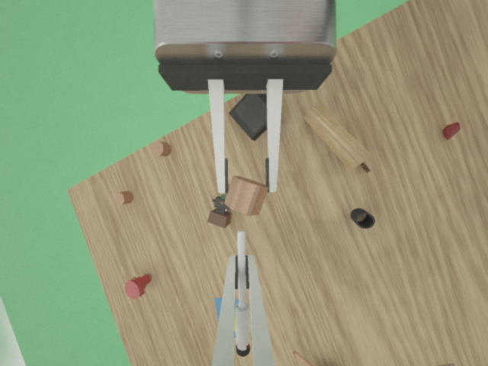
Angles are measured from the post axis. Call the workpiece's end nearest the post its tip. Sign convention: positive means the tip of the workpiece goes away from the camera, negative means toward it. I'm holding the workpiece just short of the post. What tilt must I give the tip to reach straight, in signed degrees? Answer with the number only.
-4
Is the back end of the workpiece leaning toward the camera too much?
Yes
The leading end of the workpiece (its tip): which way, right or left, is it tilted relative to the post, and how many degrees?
Left, 19°
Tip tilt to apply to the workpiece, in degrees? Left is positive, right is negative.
-19°
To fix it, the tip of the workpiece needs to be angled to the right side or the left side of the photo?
It needs to be angled to the right side.
